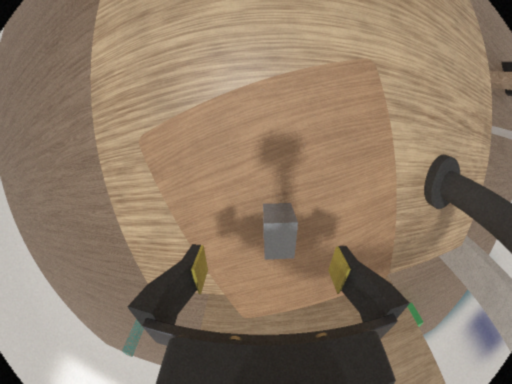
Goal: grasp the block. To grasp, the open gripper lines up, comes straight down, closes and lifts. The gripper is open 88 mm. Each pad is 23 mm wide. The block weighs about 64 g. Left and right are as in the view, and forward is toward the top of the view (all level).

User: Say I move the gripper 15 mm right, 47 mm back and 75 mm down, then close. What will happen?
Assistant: It's held firmly, and lifts cleanly.

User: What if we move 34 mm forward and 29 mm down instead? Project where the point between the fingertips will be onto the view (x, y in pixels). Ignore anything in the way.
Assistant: (270, 197)

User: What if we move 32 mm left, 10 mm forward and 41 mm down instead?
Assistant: (229, 217)
